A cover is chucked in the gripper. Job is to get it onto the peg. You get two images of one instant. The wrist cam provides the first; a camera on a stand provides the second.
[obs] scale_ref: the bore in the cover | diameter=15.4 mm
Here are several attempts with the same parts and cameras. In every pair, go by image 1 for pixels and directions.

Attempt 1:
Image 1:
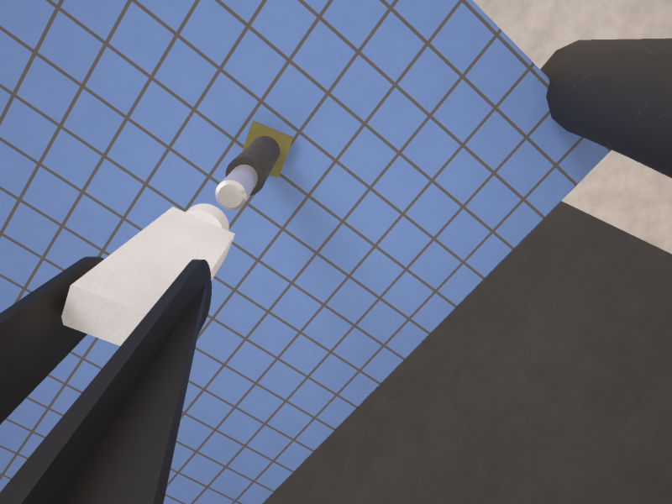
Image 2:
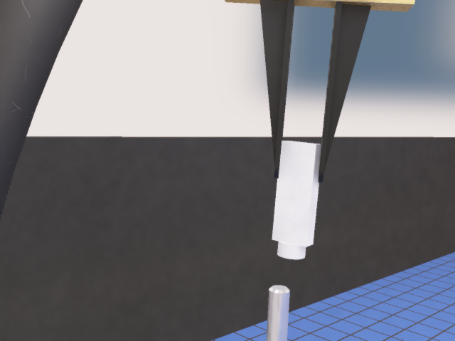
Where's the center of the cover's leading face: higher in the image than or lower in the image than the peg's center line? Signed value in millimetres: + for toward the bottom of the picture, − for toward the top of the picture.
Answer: 7.5
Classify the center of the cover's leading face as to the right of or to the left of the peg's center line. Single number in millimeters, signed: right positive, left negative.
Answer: -7.0
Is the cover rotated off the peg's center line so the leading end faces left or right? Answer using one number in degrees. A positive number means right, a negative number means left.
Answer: 2
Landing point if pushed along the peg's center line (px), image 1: [217, 211]
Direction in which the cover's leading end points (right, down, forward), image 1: [0.00, -0.37, 0.93]

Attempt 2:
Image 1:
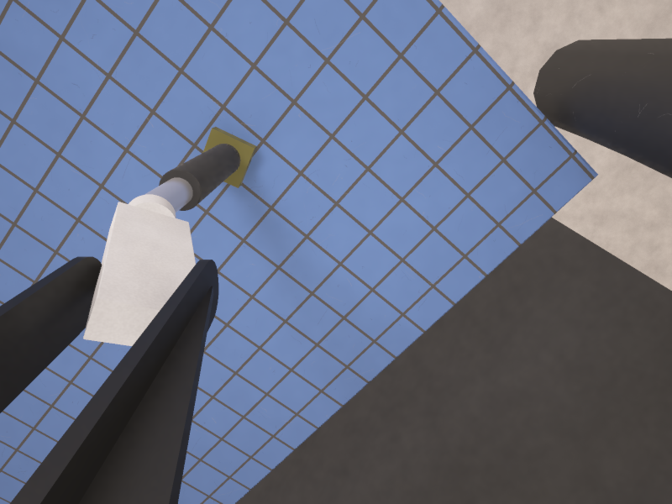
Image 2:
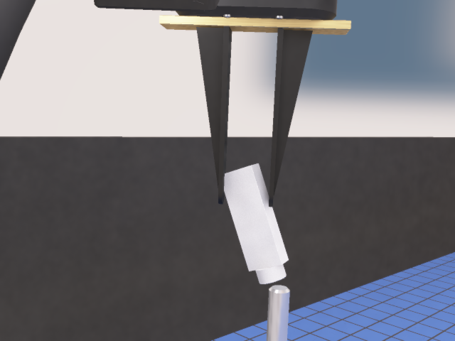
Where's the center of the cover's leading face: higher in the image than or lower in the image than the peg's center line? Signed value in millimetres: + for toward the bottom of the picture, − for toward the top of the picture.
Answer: -1.0
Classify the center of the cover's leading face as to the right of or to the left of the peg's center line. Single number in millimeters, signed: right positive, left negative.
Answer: 5.0
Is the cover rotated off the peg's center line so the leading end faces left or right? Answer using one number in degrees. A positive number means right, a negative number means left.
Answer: -20
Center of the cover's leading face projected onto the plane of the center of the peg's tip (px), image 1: [156, 212]
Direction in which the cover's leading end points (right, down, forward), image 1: [-0.35, -0.43, 0.83]

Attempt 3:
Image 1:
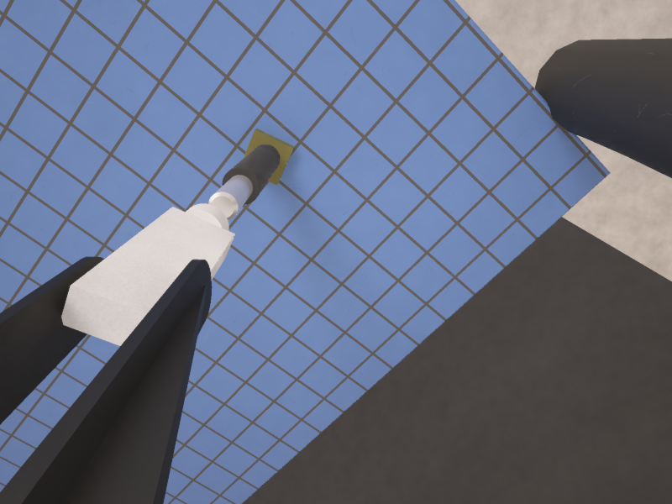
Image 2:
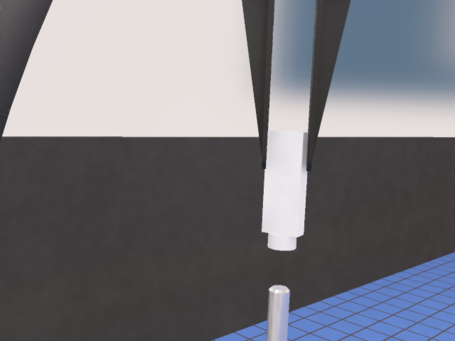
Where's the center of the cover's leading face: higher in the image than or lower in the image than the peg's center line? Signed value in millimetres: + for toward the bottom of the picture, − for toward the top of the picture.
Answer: 0.0
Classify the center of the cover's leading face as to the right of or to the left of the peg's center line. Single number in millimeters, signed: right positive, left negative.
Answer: 0.0
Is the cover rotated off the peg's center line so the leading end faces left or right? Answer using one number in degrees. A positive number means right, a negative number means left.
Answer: 0
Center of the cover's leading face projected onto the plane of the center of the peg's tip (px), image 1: [222, 207]
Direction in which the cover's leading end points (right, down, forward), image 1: [0.00, -0.37, 0.93]
